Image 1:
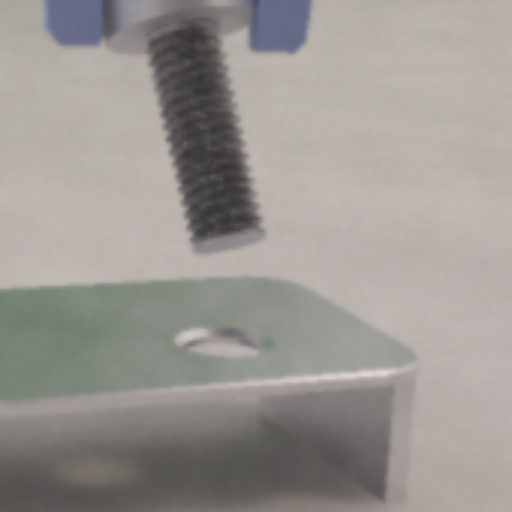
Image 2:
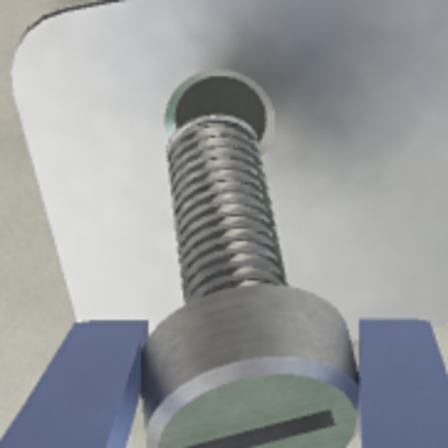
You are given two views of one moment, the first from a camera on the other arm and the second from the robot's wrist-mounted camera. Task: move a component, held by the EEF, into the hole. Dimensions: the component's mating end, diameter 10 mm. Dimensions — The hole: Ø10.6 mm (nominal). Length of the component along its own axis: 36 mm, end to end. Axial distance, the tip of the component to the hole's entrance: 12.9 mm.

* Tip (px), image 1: (229, 245)
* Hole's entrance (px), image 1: (225, 341)
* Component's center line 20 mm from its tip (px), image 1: (193, 88)
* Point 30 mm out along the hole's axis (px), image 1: (236, 104)
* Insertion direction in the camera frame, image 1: [-0.07, 0.94, 0.33]
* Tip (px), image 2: (212, 146)
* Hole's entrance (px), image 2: (220, 122)
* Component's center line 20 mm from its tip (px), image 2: (235, 292)
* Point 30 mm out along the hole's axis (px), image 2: (191, 224)
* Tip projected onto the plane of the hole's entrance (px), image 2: (222, 108)
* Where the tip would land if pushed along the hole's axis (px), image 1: (224, 345)

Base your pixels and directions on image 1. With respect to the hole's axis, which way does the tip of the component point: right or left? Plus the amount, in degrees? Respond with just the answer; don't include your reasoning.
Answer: 16 degrees right

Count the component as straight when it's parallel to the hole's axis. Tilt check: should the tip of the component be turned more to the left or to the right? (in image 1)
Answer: left

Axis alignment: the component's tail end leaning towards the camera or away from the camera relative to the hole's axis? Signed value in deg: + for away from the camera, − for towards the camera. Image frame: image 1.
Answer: 22

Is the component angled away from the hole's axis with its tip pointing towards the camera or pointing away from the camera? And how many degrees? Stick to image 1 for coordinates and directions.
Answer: 22 degrees towards

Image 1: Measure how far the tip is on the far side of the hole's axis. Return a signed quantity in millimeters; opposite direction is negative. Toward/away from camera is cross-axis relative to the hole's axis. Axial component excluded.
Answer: -2

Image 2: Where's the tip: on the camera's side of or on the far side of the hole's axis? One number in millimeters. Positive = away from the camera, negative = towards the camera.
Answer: -2
